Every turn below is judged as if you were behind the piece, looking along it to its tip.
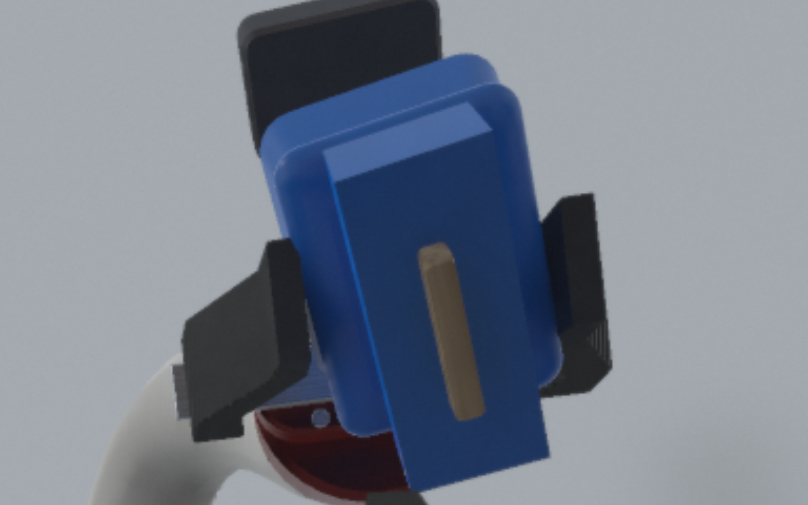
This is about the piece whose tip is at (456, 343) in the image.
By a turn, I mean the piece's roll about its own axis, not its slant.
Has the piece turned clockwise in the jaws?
yes
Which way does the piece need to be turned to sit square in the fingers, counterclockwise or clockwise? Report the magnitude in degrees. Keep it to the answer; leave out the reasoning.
counterclockwise, 10°
